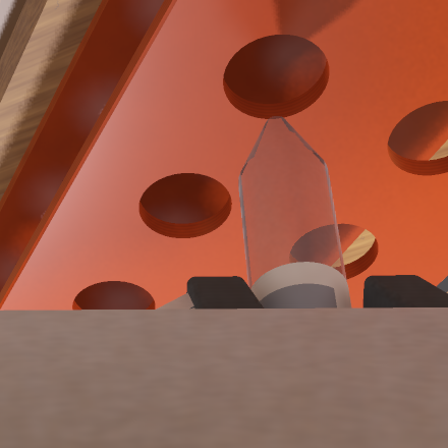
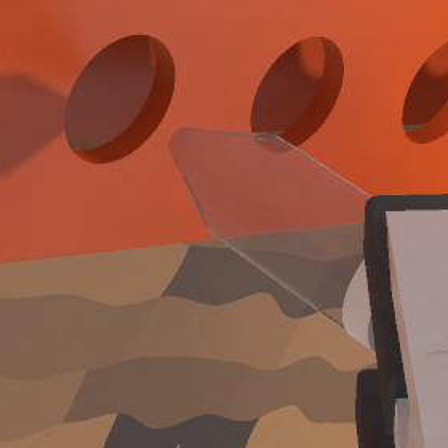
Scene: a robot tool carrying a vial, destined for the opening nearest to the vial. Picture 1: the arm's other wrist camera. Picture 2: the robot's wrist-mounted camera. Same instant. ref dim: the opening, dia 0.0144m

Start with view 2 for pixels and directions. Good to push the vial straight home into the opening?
Yes. It's lined up and straight, so slide it straight in.
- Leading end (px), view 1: (275, 124)
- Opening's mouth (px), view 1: (275, 78)
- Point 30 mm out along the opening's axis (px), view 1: (298, 243)
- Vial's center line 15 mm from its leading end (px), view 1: (286, 207)
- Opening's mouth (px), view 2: (120, 100)
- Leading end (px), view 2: (179, 140)
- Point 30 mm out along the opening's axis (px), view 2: (326, 241)
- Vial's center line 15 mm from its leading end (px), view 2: (282, 211)
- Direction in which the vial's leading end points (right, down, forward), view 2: [-0.66, -0.49, 0.57]
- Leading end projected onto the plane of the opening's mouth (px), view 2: (125, 103)
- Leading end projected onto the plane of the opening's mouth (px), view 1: (270, 81)
